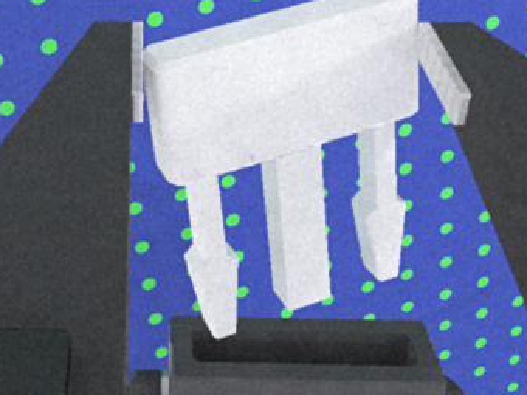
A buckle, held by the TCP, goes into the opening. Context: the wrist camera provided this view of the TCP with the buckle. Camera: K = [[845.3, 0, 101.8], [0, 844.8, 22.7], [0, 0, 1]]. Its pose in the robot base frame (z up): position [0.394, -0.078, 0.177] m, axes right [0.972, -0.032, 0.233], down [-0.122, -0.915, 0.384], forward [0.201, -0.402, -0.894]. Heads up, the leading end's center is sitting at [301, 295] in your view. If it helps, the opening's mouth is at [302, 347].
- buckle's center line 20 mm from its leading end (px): [293, 193]
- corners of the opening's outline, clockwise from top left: [190, 329], [409, 333], [421, 366], [192, 362]
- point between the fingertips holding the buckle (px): [278, 34]
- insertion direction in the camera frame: [0.02, 0.89, 0.46]
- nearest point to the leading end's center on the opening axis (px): [309, 291]
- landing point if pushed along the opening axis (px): [294, 352]
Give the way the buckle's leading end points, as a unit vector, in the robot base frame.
[0.12, -0.99, 0.03]
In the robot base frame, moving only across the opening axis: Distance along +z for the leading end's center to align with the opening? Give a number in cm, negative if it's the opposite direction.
-0.06
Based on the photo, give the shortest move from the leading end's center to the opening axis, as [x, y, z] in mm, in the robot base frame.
[1.7, 0.0, -0.6]
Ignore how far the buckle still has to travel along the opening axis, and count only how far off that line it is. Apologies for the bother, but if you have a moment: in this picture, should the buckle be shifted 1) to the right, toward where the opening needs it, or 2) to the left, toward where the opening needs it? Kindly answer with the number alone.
1
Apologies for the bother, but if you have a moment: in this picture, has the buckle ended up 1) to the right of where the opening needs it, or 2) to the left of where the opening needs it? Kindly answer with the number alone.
2
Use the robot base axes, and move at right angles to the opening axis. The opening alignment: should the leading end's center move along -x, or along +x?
+x
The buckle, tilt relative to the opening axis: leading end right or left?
right
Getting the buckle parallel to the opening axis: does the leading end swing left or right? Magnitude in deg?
8.7 degrees left
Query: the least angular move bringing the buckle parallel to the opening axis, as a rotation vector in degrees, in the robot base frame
[5, 0, -7]
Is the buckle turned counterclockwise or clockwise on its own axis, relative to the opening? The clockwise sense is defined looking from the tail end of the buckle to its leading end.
counterclockwise
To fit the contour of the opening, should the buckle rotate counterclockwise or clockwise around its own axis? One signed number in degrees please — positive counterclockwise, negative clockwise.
-19.0
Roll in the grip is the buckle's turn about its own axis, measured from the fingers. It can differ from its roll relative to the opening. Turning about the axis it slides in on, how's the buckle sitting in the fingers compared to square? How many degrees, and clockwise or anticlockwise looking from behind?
18.7 degrees anticlockwise
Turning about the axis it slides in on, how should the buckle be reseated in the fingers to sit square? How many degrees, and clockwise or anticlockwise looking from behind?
18.7 degrees clockwise
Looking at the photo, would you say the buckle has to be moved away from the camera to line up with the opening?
Yes
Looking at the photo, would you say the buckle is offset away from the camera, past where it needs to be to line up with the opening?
No
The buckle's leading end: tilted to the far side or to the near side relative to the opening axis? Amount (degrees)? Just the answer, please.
1.3 degrees to the near side
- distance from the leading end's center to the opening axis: 0.18 cm
